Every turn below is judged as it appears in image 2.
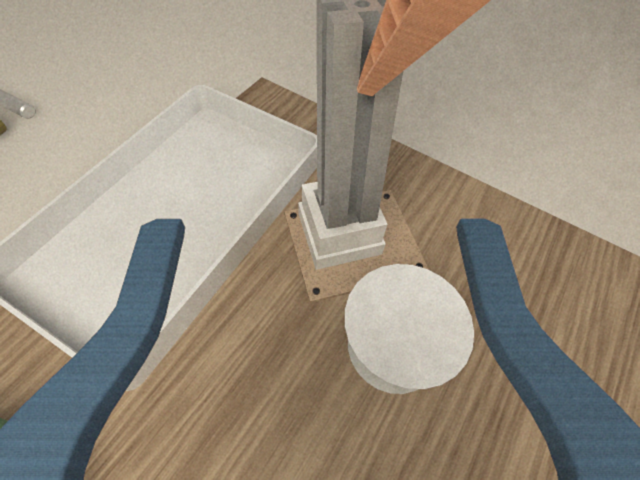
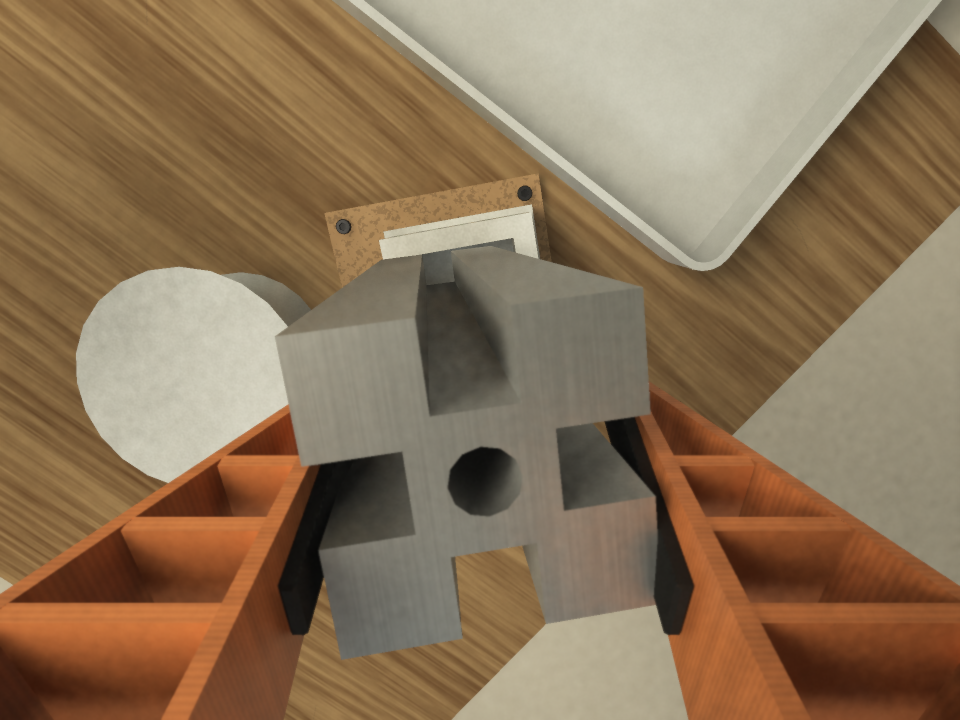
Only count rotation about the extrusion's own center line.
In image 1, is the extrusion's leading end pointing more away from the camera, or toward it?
away
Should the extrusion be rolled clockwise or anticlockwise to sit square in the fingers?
clockwise
